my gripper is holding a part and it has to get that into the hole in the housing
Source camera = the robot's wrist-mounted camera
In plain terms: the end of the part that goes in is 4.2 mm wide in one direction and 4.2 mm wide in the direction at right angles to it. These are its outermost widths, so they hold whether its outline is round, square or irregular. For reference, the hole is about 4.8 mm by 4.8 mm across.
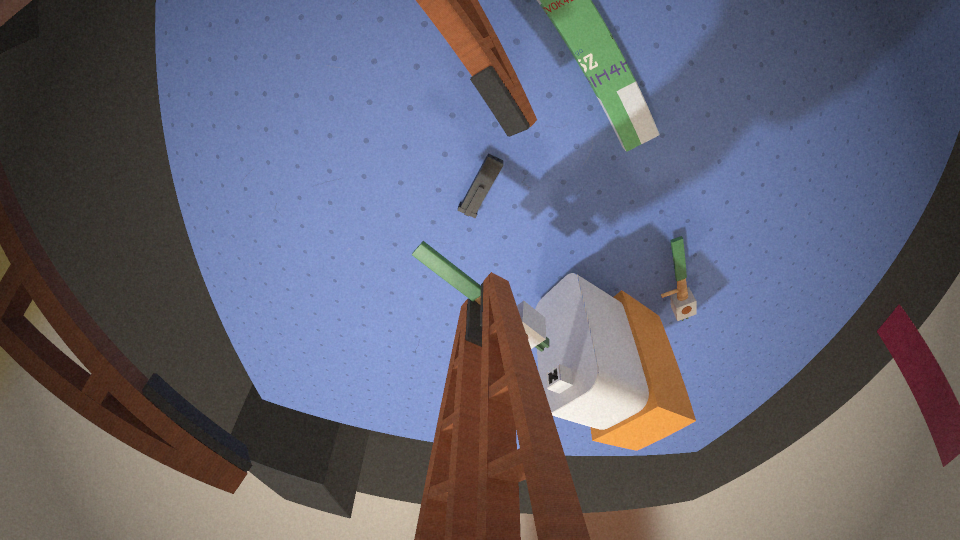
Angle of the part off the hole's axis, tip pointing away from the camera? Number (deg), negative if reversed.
0

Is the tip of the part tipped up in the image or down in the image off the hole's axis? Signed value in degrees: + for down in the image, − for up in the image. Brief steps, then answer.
Tip at (545, 345)
50 mm back along its center line: (442, 267)
If it were straight, that would be at (429, 289)
The difference has a component of 26.1 px up in the image
At about 3.0 px/mm, that's 26.1 / 3.0 = 8.7 mm
Its rear end leans asin(8.7 / 50) = 10° that way, so its tip points down in the image
Answer: +10

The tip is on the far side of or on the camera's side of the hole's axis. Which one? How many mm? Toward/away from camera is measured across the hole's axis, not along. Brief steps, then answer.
Tip at (545, 345), hole at (552, 376)
Gap along the axis ≈ 8.1 mm
Pushed straight in, it lands at (560, 352)
Its miss has a component of 2.7 px away from the camera
Scale that way ≈ 1.5 px/mm
Offset = 2.7 / 1.5 = 1.8 mm
Answer: 1.8 mm to the far side
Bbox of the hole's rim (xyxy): [548, 369, 557, 383]
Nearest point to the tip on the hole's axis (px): (537, 369)
